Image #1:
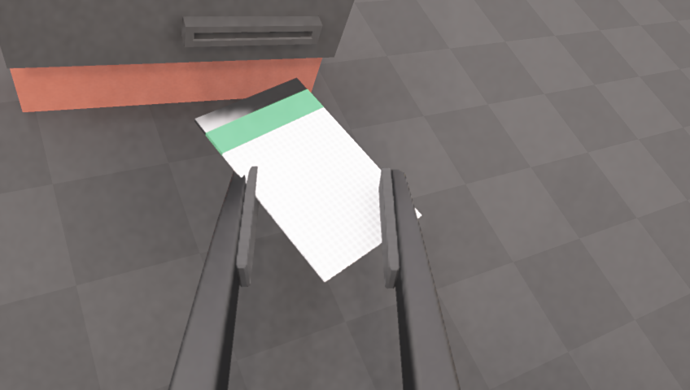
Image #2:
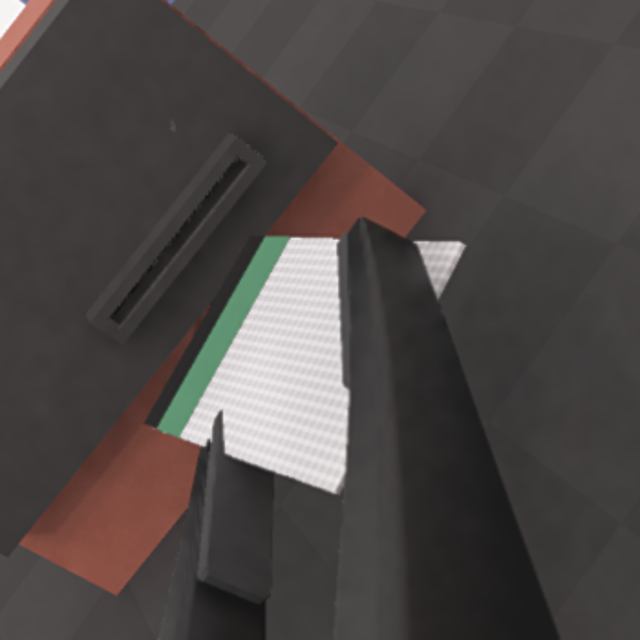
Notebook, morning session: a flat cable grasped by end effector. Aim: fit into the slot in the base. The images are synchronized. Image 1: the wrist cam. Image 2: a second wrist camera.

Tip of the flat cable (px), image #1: (248, 98)
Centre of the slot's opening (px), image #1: (255, 36)
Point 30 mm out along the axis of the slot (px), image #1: (291, 139)
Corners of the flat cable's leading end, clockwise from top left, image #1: (195, 118), (296, 77), (295, 80), (195, 121)
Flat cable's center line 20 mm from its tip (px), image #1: (304, 163)
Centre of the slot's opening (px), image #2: (178, 242)
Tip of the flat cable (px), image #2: (200, 329)
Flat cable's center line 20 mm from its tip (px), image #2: (281, 343)
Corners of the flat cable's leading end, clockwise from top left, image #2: (249, 237), (254, 241), (150, 425), (144, 422)
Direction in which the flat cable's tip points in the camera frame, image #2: [-0.52, 0.01, 0.86]
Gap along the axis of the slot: 16 mm
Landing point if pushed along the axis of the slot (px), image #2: (174, 284)
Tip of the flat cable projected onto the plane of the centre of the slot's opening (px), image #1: (232, 47)
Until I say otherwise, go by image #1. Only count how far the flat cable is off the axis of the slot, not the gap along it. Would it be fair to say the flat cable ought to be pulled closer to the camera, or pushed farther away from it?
pulled
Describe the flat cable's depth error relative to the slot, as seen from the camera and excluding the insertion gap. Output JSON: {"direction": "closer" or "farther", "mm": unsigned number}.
{"direction": "farther", "mm": 1}
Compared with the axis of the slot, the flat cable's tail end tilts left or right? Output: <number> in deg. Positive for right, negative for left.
20
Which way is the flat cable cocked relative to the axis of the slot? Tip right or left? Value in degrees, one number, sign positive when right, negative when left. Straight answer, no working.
-20
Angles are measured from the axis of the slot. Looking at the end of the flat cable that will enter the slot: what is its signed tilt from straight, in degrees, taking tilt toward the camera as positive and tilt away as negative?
8°
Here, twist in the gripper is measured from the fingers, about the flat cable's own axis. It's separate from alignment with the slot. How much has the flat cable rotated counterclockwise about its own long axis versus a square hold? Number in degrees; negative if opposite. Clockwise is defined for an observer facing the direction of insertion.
-17
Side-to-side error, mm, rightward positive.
-6 mm
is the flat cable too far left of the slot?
yes
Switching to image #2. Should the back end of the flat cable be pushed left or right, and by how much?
Left, 14°
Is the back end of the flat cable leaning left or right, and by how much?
Right, 14°
